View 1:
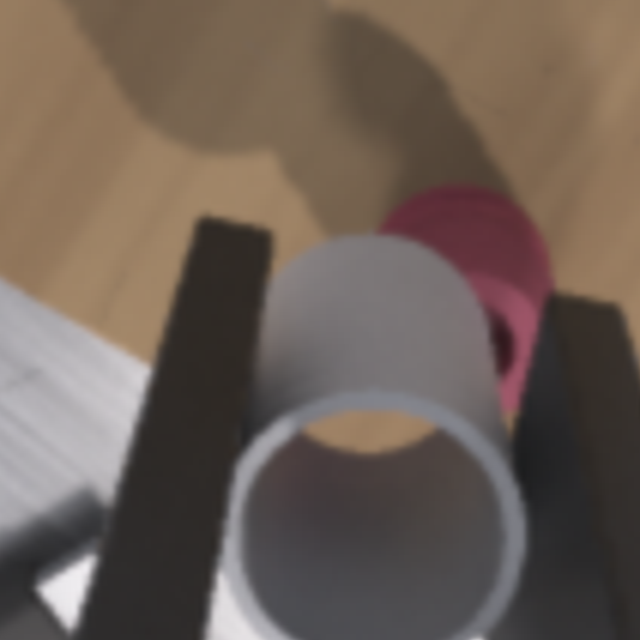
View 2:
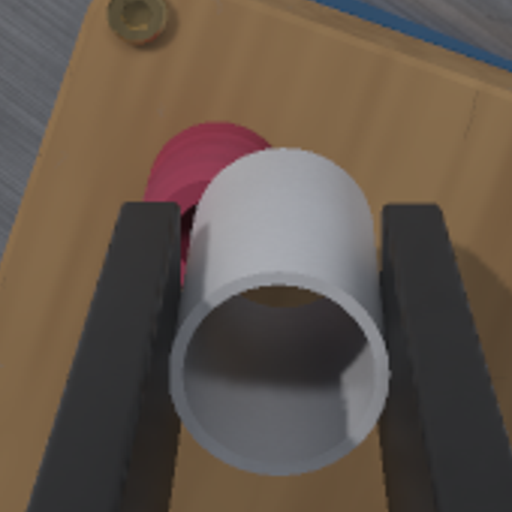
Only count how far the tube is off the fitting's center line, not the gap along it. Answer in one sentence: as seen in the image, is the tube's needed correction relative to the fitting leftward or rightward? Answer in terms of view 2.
Its needed correction is leftward.

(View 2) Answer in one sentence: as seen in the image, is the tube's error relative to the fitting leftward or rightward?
Its error is rightward.

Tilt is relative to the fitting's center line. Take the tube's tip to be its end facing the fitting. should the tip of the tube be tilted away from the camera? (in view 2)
yes

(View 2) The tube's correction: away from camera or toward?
Away from the camera.

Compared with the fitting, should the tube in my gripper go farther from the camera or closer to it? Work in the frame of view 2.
It should go farther from the camera.
